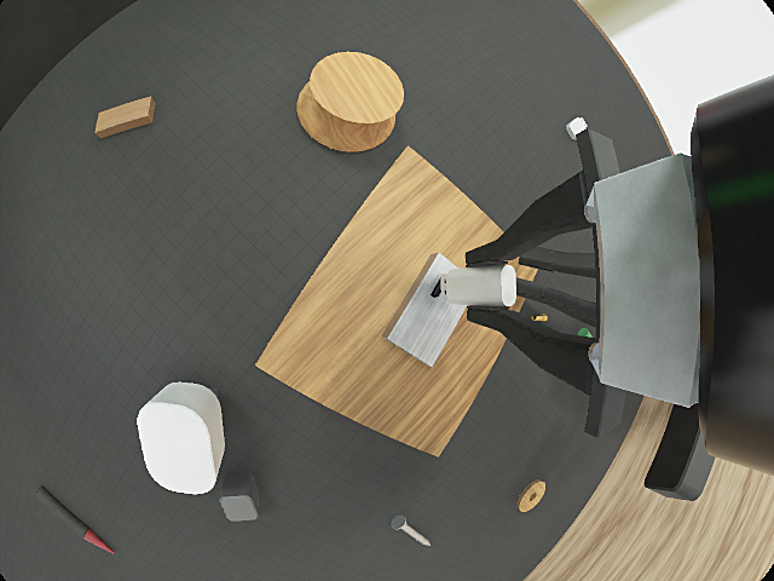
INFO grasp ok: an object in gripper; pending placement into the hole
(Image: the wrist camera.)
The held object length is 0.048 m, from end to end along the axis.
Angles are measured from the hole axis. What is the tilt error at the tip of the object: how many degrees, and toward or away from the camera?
5° toward the camera

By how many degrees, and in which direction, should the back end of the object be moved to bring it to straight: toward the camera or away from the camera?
5°, toward the camera

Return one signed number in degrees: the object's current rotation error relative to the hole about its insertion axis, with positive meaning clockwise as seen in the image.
-36

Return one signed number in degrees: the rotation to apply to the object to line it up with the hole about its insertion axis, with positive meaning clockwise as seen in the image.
36
